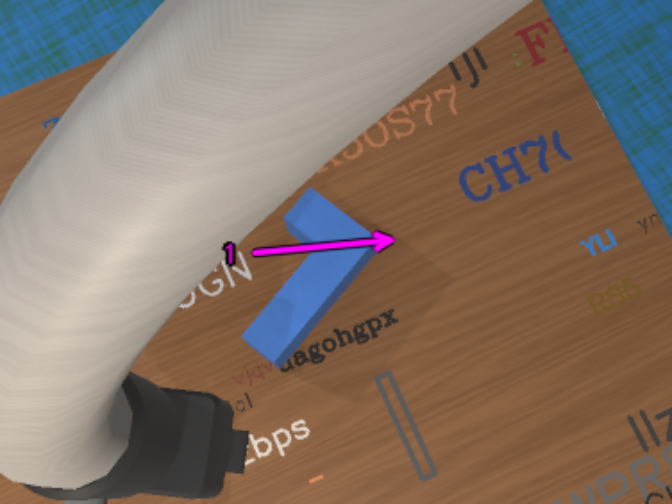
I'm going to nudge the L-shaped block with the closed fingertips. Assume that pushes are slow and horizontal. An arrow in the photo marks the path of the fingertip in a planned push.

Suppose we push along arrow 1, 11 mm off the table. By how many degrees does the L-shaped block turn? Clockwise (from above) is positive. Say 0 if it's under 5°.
58

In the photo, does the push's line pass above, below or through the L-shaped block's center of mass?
Above it

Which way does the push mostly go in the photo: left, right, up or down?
right

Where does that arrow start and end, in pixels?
From (254, 252) to (390, 240)
